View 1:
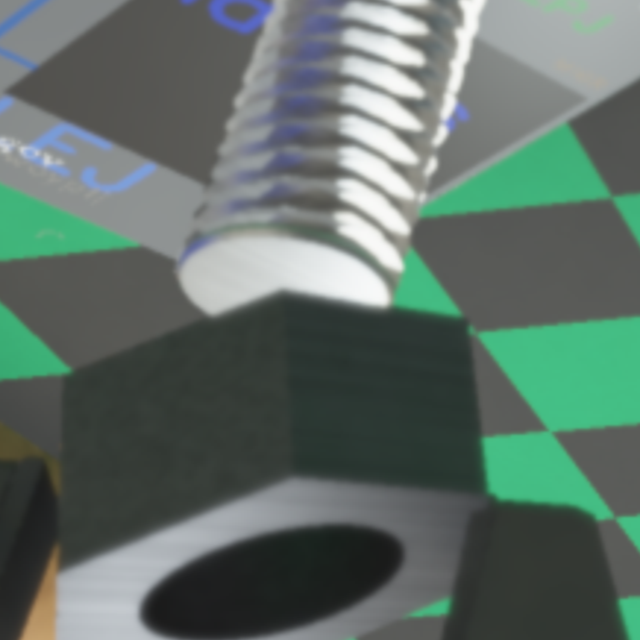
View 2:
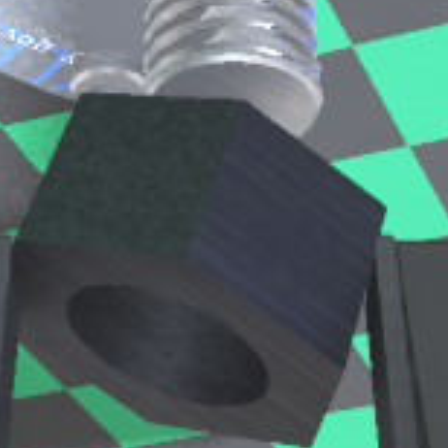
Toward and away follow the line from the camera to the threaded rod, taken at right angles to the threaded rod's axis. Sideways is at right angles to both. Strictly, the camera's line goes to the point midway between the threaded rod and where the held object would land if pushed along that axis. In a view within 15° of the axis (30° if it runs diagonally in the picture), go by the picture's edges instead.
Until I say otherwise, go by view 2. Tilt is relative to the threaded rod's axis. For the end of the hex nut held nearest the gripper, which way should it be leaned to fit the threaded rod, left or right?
right
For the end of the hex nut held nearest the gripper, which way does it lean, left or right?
left
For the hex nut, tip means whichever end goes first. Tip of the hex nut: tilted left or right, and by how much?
Right by 18.9°
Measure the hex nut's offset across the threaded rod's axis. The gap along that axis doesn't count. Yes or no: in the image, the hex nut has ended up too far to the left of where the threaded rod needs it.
Yes
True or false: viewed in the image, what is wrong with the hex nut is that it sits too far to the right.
False
